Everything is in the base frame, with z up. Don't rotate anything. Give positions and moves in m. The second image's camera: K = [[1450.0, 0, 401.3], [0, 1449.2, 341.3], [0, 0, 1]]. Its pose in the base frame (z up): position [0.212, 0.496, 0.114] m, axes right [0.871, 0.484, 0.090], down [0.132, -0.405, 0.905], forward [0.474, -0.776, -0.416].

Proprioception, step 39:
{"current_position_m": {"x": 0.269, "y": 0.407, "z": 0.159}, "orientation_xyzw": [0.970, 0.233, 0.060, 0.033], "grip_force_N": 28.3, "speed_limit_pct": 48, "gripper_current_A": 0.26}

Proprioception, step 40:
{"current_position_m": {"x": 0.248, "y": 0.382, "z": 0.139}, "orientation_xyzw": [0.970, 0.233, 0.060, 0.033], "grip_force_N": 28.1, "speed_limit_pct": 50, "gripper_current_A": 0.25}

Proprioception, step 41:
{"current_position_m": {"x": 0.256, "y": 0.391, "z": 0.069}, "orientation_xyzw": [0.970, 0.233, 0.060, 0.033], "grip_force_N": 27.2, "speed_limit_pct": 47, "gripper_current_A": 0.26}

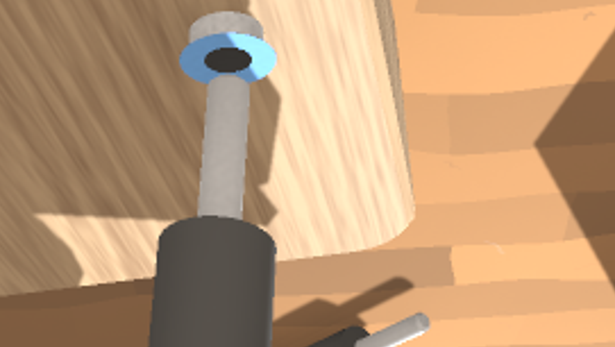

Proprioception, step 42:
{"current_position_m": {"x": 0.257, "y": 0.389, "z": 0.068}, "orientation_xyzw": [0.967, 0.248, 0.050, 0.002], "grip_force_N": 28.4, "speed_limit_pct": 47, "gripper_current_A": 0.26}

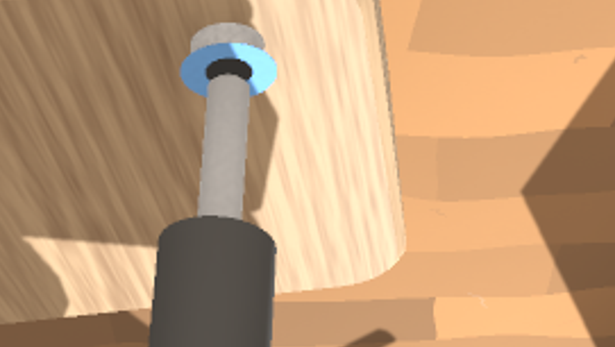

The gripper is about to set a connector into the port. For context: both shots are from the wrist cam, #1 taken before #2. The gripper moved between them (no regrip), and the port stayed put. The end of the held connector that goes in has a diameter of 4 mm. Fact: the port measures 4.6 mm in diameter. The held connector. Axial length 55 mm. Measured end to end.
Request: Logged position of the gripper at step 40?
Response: {"x": 0.248, "y": 0.382, "z": 0.139}
